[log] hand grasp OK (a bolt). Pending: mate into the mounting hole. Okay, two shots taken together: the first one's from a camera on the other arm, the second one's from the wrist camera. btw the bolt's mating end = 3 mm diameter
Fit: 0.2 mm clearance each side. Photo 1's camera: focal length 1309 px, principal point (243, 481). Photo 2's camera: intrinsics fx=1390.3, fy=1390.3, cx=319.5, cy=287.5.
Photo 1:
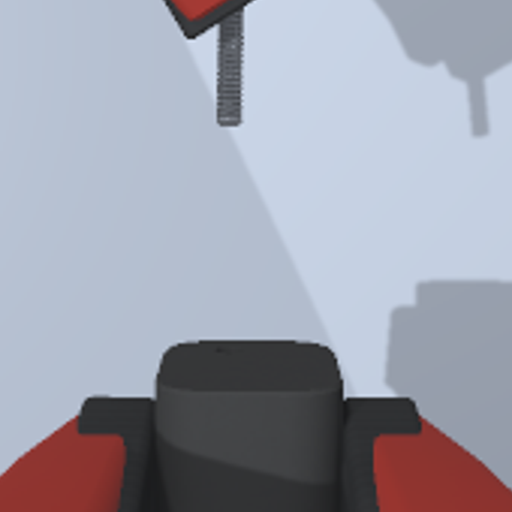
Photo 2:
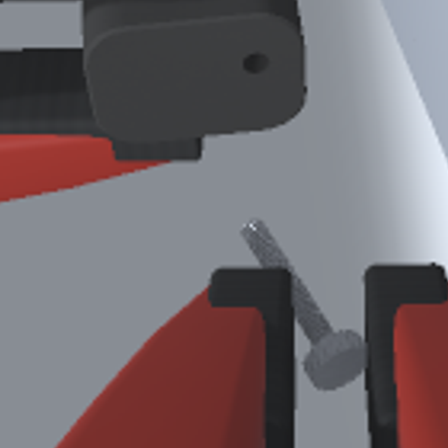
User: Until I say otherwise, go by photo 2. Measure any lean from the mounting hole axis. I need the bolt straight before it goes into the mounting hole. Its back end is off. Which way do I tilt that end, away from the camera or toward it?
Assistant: Toward the camera.
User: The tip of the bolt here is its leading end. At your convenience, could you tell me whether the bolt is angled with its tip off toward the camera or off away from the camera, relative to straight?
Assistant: Toward
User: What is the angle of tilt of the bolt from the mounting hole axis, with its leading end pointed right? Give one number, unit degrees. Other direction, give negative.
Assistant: -21
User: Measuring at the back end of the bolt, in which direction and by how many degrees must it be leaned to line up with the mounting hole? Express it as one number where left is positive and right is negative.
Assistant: +21°
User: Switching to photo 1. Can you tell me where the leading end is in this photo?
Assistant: (229, 123)
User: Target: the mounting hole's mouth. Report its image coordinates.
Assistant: (229, 350)
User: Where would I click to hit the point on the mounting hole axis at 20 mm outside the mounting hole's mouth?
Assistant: (228, 182)
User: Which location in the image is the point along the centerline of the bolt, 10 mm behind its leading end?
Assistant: (230, 36)
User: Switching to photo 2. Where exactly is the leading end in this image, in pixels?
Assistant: (251, 227)
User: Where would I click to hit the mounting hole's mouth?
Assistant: (256, 63)
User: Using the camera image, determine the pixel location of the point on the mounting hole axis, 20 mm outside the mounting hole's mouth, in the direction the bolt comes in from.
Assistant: (272, 179)
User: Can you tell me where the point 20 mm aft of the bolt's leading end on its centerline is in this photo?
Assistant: (332, 353)
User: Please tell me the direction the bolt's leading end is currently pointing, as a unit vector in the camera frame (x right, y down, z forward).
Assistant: [-0.47, -0.71, 0.53]
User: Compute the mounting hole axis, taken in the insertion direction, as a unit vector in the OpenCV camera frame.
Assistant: [-0.13, -0.79, 0.60]
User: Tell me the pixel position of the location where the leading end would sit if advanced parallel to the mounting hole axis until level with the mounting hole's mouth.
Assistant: (231, 66)
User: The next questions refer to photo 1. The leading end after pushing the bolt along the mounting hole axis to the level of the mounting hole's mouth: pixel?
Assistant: (229, 355)
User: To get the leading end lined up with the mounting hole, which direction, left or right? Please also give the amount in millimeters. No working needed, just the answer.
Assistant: 0.0 mm
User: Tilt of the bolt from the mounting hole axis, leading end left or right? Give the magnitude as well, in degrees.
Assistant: left, 1°
